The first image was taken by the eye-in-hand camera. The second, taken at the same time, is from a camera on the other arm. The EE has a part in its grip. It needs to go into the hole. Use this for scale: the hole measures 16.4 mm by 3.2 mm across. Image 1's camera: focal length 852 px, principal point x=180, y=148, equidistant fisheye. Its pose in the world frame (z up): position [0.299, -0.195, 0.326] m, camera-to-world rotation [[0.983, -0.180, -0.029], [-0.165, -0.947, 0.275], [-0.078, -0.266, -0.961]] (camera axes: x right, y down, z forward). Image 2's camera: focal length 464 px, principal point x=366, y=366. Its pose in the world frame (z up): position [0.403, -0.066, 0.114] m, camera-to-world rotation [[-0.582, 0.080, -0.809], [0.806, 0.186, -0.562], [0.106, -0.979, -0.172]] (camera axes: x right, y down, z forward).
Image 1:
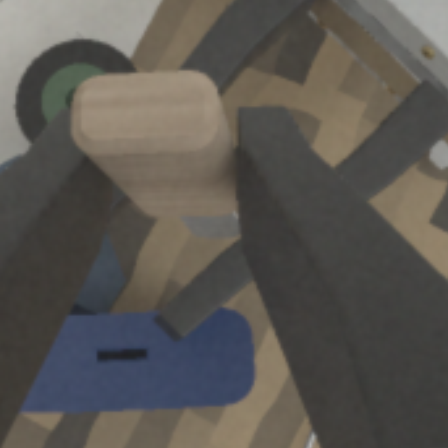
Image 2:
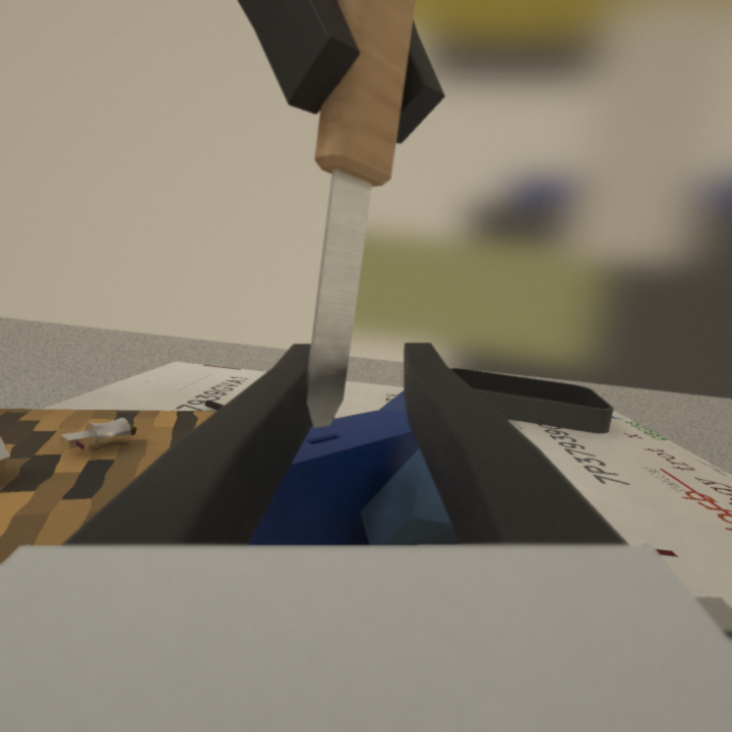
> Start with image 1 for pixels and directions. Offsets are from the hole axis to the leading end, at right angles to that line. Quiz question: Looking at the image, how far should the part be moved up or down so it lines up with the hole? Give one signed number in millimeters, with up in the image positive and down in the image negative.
-35 mm
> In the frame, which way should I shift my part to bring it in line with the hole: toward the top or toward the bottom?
bottom
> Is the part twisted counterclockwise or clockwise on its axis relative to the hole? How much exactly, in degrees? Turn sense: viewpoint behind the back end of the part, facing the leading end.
Clockwise, 3 degrees
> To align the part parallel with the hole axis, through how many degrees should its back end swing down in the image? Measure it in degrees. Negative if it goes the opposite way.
-1
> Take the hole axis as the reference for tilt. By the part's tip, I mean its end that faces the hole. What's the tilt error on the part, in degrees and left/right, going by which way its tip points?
3° right
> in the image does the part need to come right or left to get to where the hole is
left
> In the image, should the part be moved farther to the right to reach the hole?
No
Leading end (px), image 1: x=221, y=237
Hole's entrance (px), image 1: x=121, y=354
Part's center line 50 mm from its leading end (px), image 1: x=203, y=207
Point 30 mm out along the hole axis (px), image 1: x=106, y=351
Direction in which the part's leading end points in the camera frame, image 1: [0.14, 0.25, 0.96]
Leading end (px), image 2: x=321, y=426
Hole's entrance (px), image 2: x=325, y=438
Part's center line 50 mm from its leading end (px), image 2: x=342, y=259
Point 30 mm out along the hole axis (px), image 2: x=331, y=367
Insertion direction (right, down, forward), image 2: [-0.11, 0.98, 0.17]
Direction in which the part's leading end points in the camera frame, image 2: [-0.14, 0.98, 0.12]
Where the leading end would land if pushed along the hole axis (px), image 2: x=315, y=490
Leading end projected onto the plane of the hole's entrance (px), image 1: x=223, y=247
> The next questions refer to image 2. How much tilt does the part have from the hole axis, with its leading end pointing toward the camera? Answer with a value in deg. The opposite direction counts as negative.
3
